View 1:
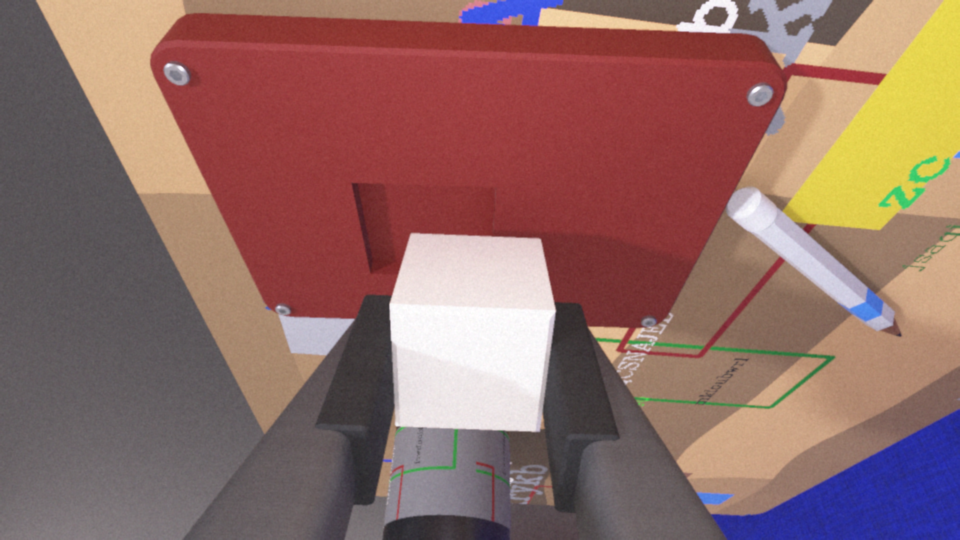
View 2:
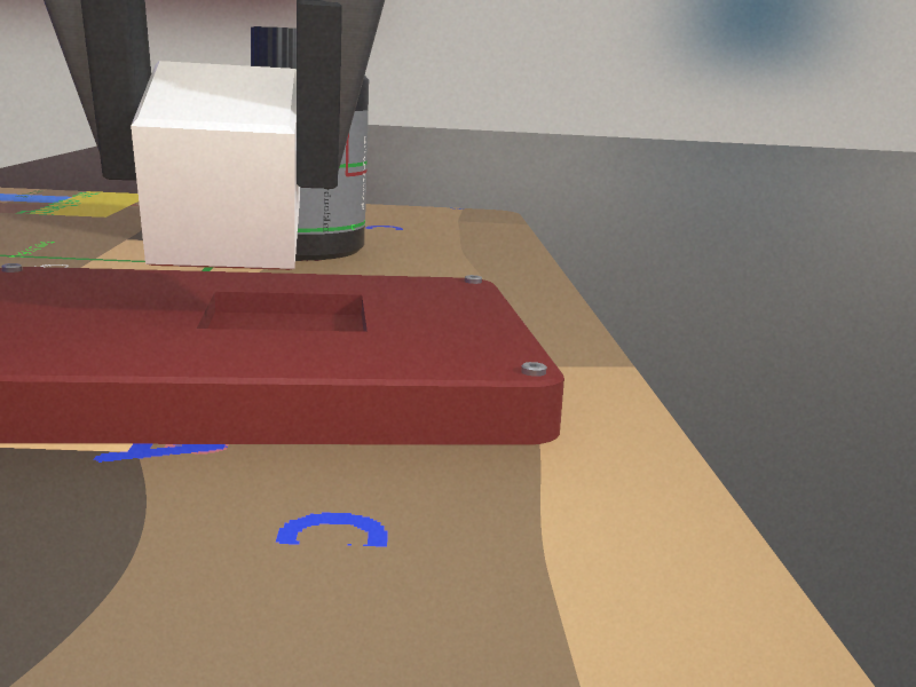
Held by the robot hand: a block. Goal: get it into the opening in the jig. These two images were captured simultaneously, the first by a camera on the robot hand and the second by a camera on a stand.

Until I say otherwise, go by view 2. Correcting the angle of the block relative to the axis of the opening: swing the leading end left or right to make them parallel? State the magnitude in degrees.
Left, 1 degree
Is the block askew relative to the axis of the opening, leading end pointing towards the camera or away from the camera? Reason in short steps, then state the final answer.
If it were straight, the block would be seen about 81° from end-on
It's seen about 59° from end-on
Its tail end leans 81 - 59 = 22° towards the camera, so its leading end points away from the camera
So: Away
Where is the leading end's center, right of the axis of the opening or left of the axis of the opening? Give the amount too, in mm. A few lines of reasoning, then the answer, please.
Leading end at (227, 232), opening at (286, 310)
Gap along the axis ≈ 15.1 mm
Pushed straight in, it lands at (228, 308)
Its miss has a component of 57.9 px left
Scale that way ≈ 5.1 px/mm
Offset = 57.9 / 5.1 = 11.4 mm
So: Left, 11.4 mm
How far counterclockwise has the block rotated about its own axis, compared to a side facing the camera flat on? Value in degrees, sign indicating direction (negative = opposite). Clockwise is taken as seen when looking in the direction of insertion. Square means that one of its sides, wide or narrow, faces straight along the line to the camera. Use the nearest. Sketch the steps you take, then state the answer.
Across its leading end, its midline runs from (162, 230) to (292, 235)
Square to the camera, that would run from (161, 234) to (292, 231)
So it's rolled about 7° clockwise
So: -7
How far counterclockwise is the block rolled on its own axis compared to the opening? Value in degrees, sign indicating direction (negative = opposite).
0
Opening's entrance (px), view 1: (427, 234)
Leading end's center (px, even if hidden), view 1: (473, 289)
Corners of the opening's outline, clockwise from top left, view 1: (351, 182), (496, 187), (490, 277), (370, 273)
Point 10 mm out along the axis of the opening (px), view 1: (423, 267)
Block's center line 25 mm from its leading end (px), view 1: (470, 360)
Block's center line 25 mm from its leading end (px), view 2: (222, 114)
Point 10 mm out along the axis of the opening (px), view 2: (286, 261)
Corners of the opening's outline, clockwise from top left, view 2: (214, 291), (361, 294), (367, 331), (196, 328)
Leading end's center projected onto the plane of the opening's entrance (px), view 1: (475, 238)
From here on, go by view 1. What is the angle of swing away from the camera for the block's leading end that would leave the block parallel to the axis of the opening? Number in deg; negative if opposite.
-22
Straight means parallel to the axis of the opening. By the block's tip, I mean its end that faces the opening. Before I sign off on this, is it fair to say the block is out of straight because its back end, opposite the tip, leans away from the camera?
No
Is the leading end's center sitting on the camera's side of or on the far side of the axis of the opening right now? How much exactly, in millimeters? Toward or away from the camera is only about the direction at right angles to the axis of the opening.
Far side, 0.2 mm
